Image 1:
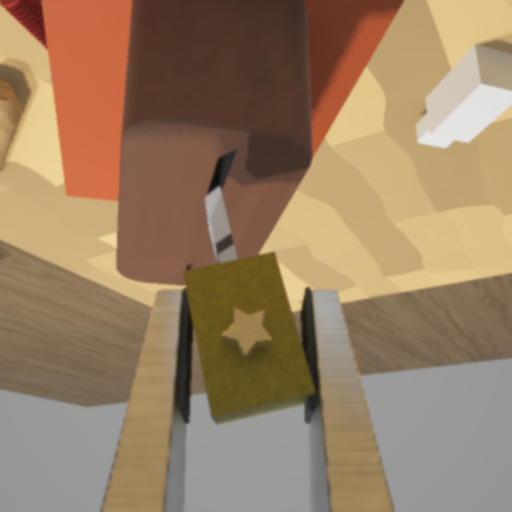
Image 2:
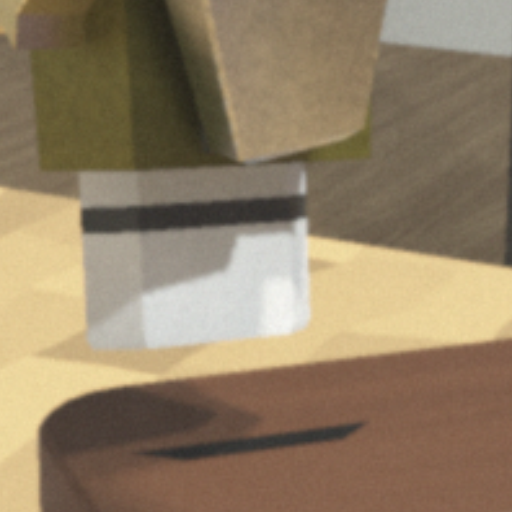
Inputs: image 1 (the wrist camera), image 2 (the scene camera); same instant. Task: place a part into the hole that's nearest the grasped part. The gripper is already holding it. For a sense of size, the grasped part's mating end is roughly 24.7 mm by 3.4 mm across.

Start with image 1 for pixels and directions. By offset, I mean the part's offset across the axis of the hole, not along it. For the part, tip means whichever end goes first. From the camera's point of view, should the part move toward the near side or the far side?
Toward the far side.

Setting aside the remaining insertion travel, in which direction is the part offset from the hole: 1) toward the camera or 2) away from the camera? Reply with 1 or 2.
1

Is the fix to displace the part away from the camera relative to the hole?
Yes

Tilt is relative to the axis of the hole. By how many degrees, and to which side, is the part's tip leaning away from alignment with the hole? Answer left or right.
13 degrees, left

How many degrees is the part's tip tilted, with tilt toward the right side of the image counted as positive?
-13°

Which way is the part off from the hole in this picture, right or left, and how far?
Left, 1 mm

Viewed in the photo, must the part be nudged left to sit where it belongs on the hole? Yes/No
No

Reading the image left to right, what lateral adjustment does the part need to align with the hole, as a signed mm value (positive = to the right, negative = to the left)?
+1 mm

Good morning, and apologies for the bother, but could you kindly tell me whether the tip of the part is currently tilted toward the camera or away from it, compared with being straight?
Toward

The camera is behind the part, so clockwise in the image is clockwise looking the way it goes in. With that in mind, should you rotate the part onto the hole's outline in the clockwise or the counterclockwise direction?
Rotate it in the clockwise direction.

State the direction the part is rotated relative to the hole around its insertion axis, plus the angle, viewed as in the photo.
counterclockwise, 12°

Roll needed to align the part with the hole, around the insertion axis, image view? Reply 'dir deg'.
cw 12
